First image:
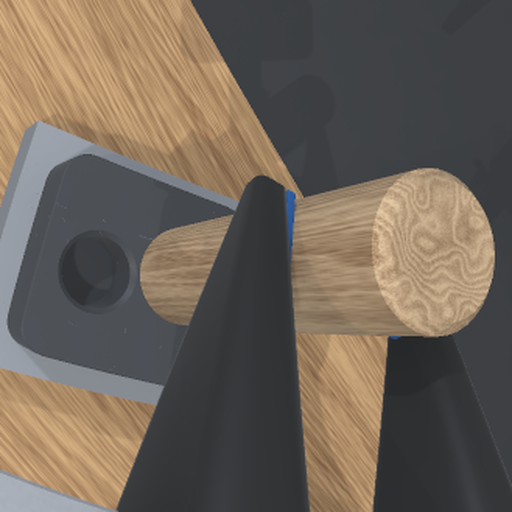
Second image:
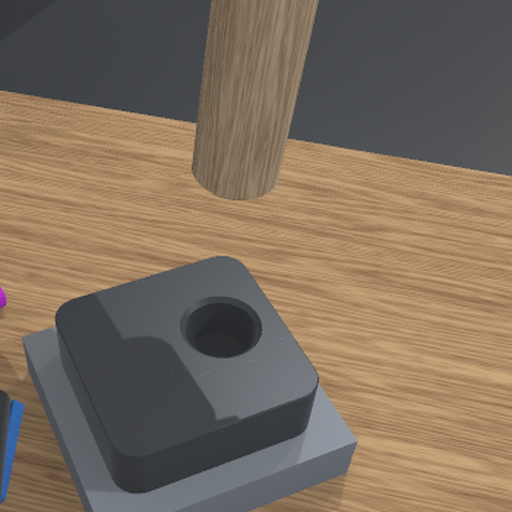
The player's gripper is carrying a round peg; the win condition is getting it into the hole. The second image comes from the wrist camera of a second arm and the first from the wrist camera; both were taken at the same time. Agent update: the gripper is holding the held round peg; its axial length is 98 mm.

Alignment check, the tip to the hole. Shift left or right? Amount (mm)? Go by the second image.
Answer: 0 mm
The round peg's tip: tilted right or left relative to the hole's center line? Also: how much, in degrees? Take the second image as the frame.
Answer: 4° left
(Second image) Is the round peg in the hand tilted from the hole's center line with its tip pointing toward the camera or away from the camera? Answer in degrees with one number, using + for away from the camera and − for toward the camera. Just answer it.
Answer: 0
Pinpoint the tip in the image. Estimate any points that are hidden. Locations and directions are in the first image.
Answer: (183, 276)
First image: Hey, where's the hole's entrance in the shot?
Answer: (98, 272)
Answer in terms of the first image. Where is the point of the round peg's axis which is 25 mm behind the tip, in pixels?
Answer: (224, 273)
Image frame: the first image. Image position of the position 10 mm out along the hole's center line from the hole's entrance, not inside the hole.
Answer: (107, 272)
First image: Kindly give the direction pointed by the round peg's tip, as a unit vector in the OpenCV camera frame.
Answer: [-0.60, 0.24, 0.76]
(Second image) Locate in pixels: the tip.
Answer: (234, 175)
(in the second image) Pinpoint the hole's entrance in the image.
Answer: (221, 326)
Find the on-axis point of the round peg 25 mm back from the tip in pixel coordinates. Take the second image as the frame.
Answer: (246, 105)
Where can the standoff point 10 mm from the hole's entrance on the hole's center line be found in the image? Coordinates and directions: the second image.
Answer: (222, 308)
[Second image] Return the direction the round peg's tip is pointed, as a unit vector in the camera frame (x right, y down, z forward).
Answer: [-0.07, 0.62, 0.78]
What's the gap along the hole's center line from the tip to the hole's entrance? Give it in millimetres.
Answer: 70 mm
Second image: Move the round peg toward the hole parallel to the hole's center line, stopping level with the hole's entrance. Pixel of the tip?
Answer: (221, 326)
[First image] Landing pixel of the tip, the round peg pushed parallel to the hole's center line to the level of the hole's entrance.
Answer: (97, 272)
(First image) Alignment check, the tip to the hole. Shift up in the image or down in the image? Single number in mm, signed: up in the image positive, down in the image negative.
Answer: 0
